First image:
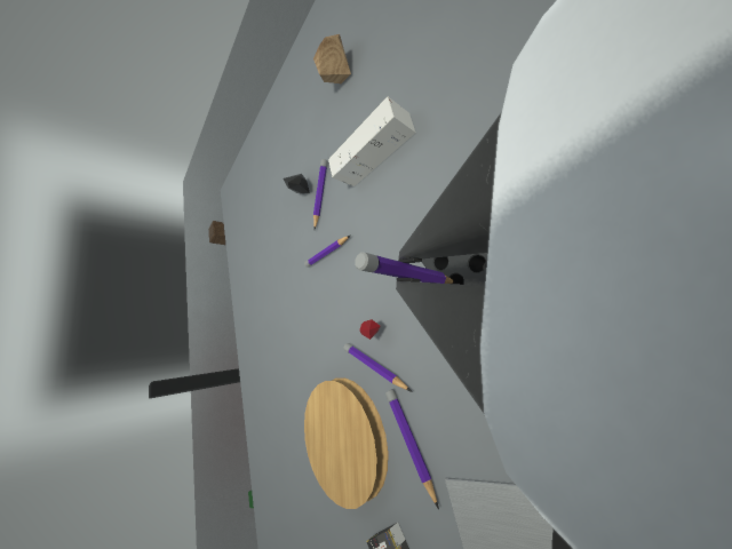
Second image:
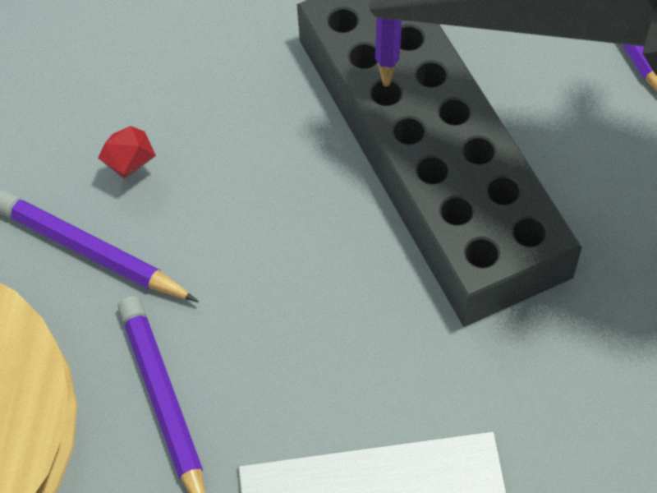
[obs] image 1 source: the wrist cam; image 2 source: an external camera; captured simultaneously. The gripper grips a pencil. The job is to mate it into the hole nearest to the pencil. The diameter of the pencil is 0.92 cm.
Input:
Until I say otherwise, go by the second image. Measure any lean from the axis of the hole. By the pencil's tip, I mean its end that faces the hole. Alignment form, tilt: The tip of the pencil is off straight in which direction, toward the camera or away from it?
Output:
The tip is off straight by 3° toward the camera.
